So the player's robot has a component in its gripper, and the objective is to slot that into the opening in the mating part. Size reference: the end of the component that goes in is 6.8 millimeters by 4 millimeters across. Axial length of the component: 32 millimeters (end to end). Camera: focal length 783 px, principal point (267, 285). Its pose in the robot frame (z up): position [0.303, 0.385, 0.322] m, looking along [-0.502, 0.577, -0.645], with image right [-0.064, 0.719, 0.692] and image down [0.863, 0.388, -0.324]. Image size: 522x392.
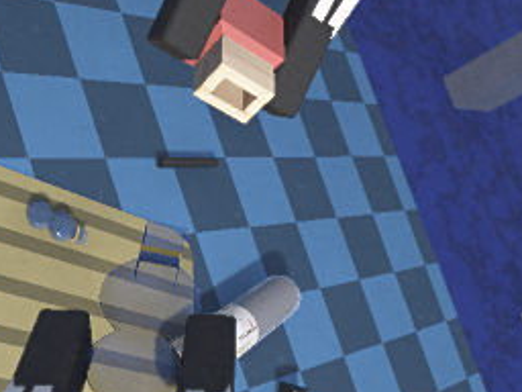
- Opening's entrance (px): (233, 96)
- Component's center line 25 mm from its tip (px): (136, 363)
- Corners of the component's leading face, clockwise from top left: (147, 219), (186, 227), (185, 238), (146, 231)
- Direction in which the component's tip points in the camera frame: [0.14, -0.88, 0.45]
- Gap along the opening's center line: 24 mm
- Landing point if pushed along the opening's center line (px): (173, 130)
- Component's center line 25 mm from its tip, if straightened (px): (156, 355)

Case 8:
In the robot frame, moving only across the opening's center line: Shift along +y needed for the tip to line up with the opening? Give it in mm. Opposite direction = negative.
3

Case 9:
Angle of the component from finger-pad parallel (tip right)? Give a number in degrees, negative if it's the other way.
6

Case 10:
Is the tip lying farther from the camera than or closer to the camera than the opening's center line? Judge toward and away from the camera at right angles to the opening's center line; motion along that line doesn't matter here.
Farther

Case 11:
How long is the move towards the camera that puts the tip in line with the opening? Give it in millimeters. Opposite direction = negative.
10

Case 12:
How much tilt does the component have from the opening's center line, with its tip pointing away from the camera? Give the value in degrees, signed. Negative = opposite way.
-9

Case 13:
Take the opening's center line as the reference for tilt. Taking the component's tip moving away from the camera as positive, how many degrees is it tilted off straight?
-9°

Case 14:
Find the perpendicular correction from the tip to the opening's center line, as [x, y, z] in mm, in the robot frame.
[-1.6, 2.6, 14.1]

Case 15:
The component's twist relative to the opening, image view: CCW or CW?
CCW

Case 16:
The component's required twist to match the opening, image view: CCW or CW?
CW

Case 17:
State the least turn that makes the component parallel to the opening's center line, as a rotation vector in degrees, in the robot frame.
[0, -12, 1]

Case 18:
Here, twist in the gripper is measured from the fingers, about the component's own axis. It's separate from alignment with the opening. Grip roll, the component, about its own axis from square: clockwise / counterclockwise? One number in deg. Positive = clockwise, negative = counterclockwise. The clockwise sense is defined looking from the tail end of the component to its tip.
7

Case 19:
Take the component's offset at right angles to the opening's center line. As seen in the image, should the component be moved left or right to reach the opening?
Right

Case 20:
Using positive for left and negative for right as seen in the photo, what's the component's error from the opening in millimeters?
+11 mm
